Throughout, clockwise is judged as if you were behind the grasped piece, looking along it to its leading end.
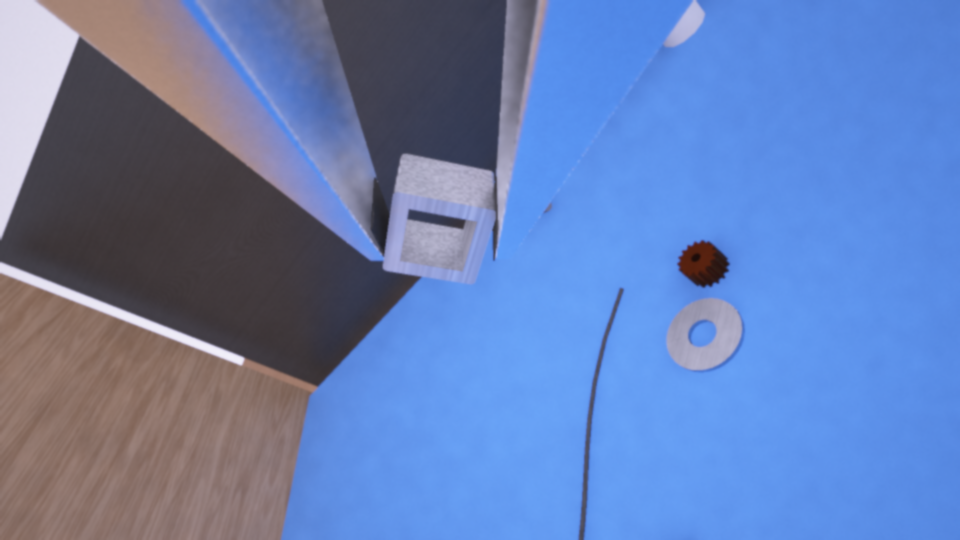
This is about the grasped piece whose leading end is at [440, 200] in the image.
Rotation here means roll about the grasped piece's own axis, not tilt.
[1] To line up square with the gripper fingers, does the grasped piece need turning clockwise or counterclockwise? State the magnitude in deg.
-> counterclockwise, 14°
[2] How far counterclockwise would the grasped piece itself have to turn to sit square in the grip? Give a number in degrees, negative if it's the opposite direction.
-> 14
